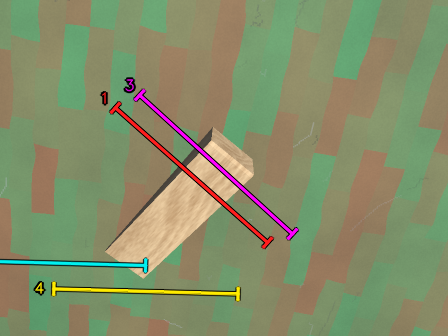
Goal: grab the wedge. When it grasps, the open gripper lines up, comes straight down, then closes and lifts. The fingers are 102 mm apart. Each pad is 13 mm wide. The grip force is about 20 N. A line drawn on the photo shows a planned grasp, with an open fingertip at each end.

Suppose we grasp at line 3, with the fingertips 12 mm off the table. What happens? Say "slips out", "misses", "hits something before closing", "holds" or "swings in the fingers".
holds
